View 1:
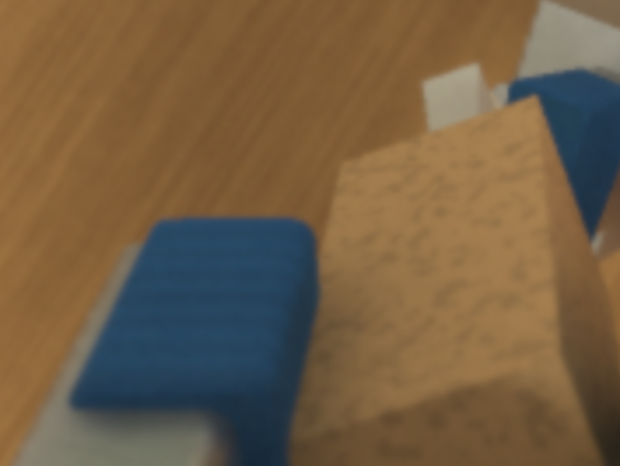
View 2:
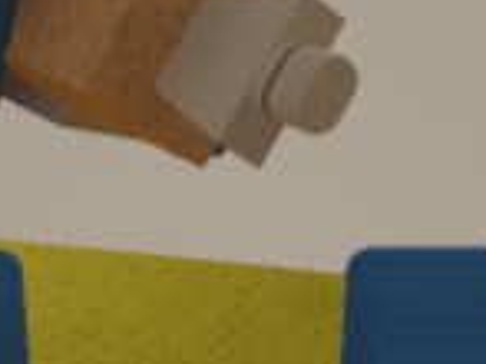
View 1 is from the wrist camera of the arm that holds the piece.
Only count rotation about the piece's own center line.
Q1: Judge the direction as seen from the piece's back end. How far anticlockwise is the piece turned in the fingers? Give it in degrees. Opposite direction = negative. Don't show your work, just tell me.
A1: 20
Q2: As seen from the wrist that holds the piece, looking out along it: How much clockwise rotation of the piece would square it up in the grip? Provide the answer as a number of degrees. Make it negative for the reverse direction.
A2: 20
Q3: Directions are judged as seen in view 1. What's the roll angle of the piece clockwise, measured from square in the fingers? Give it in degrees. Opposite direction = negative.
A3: -20
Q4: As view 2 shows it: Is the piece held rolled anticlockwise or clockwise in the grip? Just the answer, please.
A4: Clockwise
